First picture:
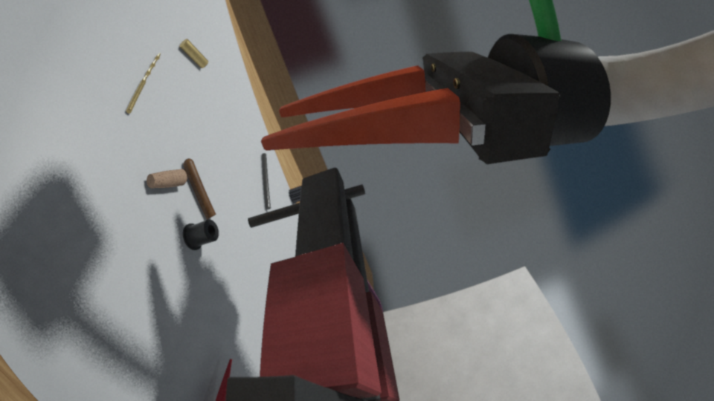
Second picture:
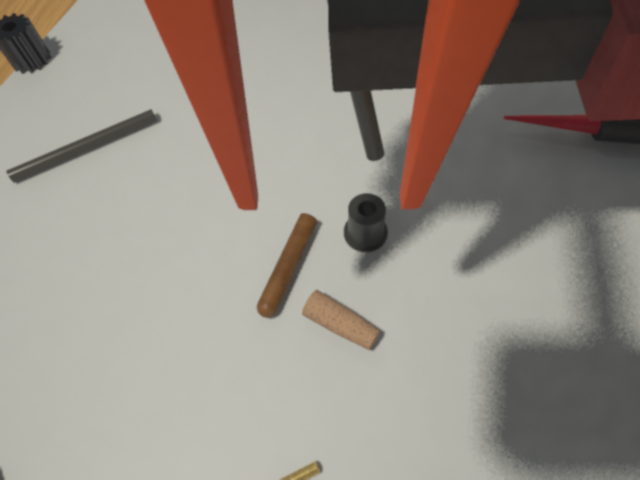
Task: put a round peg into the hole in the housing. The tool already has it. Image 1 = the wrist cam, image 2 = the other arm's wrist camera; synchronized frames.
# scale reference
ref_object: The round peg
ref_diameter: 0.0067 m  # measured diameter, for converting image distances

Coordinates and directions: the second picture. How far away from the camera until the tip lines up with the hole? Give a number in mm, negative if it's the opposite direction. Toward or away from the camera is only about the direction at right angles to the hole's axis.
-2.8
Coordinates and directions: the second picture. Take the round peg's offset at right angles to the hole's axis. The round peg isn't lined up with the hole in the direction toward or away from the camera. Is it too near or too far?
Too far
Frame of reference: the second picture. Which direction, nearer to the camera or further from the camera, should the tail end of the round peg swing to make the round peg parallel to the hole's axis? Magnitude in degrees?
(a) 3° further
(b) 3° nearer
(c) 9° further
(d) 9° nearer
d
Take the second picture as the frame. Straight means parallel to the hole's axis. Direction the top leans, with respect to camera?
Away from the camera.
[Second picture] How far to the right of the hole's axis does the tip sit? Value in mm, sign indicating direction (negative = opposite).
1.7
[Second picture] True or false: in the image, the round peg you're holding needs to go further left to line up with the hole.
True
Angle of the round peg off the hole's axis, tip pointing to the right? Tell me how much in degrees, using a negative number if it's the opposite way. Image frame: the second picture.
13
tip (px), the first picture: [249, 222]
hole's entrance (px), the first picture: [212, 230]
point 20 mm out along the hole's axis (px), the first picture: [234, 222]
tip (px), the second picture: [375, 154]
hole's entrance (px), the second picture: [367, 208]
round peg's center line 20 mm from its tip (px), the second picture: [364, 109]
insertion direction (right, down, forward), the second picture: [0.04, 0.47, 0.88]
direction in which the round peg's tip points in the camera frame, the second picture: [0.25, 0.61, 0.75]
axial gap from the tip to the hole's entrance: 31.4 mm
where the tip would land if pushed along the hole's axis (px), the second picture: [371, 202]
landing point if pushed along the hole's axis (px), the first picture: [213, 234]
